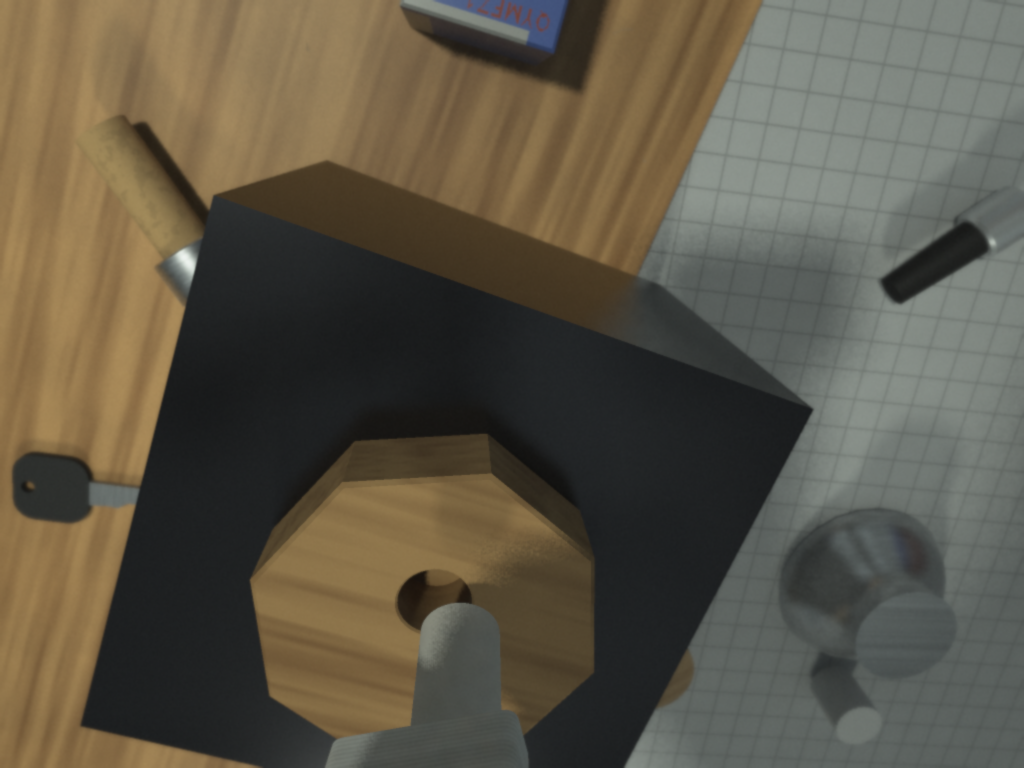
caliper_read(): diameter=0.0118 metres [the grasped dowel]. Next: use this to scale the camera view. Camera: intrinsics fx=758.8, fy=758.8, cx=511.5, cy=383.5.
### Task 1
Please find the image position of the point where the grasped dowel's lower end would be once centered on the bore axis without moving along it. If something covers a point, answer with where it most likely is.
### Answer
(433, 638)
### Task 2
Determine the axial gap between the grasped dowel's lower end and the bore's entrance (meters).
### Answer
0.0090 m
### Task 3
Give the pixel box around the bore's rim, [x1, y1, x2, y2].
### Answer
[397, 570, 472, 634]
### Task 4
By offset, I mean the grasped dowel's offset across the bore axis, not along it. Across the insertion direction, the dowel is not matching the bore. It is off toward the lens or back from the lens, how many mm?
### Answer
Toward the lens, 0.9 mm.
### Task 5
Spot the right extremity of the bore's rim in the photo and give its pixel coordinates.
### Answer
(472, 602)
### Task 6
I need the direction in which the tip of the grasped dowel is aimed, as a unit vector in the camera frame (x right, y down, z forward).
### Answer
[-0.03, -0.42, 0.91]
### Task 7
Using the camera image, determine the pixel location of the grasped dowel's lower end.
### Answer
(460, 633)
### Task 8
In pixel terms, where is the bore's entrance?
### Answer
(434, 603)
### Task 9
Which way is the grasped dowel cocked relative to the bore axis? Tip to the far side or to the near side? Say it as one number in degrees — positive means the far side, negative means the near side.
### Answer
-6
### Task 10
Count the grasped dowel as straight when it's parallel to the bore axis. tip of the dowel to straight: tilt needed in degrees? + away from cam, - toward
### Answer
+6°
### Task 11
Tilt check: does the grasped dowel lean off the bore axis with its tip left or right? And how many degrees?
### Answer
right, 2°
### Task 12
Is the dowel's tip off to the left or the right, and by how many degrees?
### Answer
The right, 2°
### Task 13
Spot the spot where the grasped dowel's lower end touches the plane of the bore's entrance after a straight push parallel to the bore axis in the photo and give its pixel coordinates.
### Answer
(460, 598)
